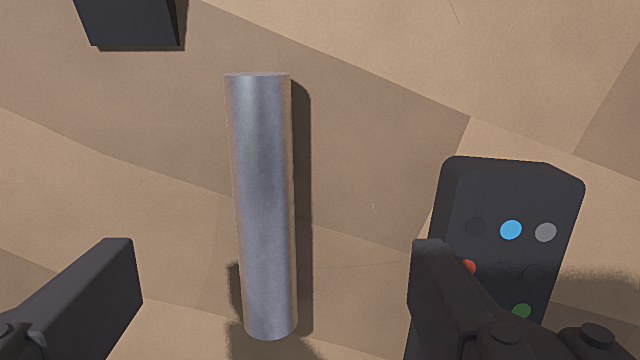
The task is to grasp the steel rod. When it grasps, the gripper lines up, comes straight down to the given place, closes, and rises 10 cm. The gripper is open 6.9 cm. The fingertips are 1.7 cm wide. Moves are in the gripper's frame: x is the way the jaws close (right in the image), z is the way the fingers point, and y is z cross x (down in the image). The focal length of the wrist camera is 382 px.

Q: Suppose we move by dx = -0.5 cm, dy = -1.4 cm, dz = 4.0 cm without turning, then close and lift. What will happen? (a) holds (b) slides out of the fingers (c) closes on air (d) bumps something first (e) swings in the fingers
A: a

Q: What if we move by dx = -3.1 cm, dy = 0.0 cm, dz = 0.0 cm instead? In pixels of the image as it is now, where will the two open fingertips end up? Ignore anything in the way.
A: (14, 271) and (286, 272)

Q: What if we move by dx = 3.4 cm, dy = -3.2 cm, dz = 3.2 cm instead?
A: (279, 125) and (501, 126)

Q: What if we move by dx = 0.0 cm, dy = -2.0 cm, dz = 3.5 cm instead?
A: (176, 156) and (389, 158)

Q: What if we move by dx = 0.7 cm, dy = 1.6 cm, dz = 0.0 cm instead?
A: (173, 324) and (428, 323)
